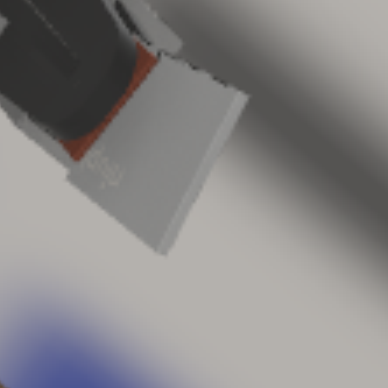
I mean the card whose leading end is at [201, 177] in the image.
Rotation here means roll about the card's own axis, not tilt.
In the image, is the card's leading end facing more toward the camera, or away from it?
toward

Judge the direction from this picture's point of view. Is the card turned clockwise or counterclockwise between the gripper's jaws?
counterclockwise

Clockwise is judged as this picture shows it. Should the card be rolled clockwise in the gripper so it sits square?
yes

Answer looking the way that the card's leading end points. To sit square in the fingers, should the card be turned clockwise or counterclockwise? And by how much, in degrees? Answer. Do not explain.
11.9° counterclockwise
